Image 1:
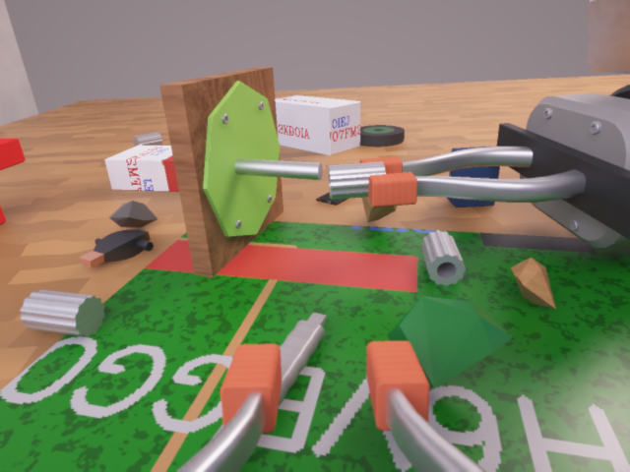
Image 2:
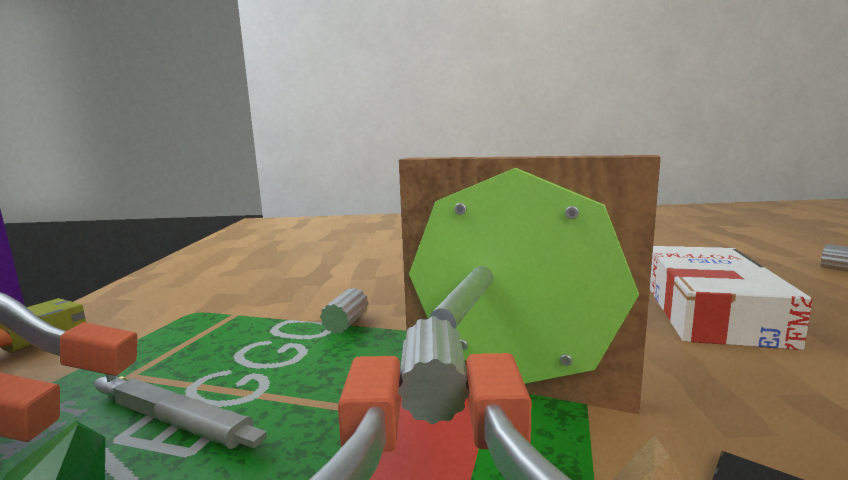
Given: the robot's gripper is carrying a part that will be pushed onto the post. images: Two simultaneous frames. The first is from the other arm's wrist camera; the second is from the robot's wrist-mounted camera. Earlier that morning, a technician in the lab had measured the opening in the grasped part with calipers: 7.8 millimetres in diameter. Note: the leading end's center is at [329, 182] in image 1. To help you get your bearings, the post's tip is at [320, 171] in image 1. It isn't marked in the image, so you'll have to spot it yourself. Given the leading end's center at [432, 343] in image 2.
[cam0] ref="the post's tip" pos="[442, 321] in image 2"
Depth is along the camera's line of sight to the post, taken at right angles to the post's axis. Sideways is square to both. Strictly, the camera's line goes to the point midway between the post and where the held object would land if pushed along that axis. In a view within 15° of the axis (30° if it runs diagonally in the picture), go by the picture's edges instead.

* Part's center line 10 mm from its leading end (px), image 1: [352, 181]
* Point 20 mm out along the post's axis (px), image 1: [365, 174]
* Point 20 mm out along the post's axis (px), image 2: [412, 355]
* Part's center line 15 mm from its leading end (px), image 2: [433, 372]
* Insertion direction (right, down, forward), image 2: [0.38, -0.23, 0.90]
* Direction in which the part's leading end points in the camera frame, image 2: [0.01, -0.21, 0.98]
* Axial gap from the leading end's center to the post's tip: 5 mm
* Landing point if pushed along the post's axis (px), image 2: [438, 336]
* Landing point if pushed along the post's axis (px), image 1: [319, 182]
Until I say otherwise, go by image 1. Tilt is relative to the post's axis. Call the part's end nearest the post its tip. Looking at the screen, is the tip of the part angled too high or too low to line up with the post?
Too low
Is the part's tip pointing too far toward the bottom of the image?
Yes
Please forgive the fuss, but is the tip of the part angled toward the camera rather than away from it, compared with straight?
Yes
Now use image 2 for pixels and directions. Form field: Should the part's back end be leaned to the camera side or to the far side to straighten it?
The back end should be leaned 15° to the far side.
